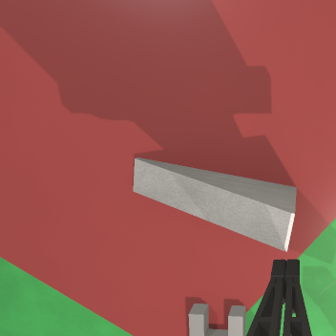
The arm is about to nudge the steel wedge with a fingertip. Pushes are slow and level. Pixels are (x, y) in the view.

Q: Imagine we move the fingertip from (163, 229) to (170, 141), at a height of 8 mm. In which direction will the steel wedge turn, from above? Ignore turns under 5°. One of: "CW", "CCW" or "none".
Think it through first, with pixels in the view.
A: In the view, it goes mostly up.
The center of mass is at (233, 200). Projected to the push's height, it's at (236, 197).
The push's line passes left of the center of mass.
Pushing up, left of the center of mass, turns it clockwise.
Answer: CW
